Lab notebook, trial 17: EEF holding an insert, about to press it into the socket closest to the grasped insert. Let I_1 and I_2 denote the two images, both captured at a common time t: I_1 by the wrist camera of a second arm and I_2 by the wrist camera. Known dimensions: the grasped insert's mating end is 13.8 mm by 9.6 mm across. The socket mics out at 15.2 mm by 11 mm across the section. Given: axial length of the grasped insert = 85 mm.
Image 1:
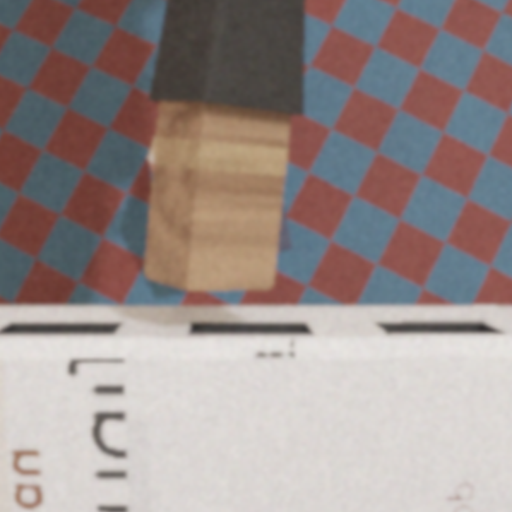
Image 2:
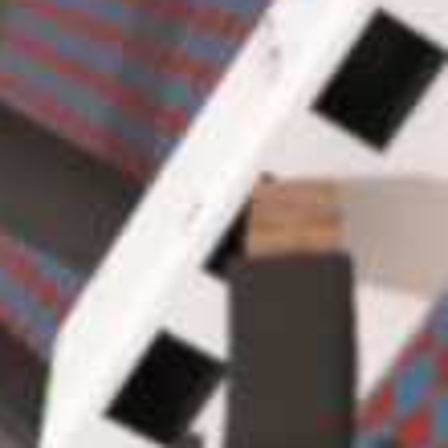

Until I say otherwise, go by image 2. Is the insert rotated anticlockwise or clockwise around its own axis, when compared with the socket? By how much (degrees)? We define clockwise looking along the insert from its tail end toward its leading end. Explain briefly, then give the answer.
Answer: Across its leading end, its midline runs from (260, 230) to (336, 225)
Matched to the socket, that would run from (266, 208) to (329, 246)
So it's rolled about 38° anticlockwise
So: anticlockwise, 38°

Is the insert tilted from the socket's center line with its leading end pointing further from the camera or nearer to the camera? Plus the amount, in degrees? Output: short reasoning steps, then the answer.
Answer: Leading end at (298, 227)
30 mm back along its center line: (293, 354)
If it were straight, that would be at (319, 340)
The difference has a component of 10.3 px further from the camera
At about 8.58 px/mm, that's 10.3 / 8.58 = 1.2 mm
Its tail end leans asin(1.2 / 30) = 2° that way, so its leading end points nearer to the camera
So: nearer, 2°

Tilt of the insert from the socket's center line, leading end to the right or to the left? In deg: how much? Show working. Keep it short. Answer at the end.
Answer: Leading end at (298, 227)
30 mm back along its center line: (293, 354)
If it were straight, that would be at (319, 340)
The difference has a component of 28.1 px to the left
At about 9.67 px/mm, that's 28.1 / 9.67 = 2.9 mm
Its tail end leans asin(2.9 / 30) = 6° that way, so its leading end points to the right
So: right, 6°

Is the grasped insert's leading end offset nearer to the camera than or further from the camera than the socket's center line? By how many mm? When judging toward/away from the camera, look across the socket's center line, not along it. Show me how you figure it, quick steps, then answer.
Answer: Image 2: leading end at (298, 227), socket at (269, 242)
Image 1: leading end at (208, 283), socket at (250, 328)
Let g be the gap along the axis, d the offset away from image 2's camera, and s the offset to the right in image 2
s ≈ 3.8 mm
In image 2 it looks -1.2 mm out along the axis: 0.4 g + 0.92 d - 0.02 s = -1.2
In image 1 it looks 5.7 mm out along the axis: 0.99 g + 0.1 d + 0.11 s = 5.7
Solving: g = 5.7 mm, d = -3.7 mm
So: nearer, 3.7 mm
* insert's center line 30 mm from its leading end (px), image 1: (231, 50)
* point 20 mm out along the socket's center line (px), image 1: (250, 172)
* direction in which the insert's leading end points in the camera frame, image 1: [-0.10, 0.98, 0.15]
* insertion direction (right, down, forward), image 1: [0.00, 0.99, 0.10]
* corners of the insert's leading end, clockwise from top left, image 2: (255, 180), (332, 176), (339, 273), (265, 278)
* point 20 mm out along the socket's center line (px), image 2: (279, 311)
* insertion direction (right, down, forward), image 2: [-0.07, -0.47, 0.88]
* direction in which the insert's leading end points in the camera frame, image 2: [0.02, -0.51, 0.86]
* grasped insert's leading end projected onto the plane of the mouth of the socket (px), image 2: (294, 209)
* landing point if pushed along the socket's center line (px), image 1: (208, 328)
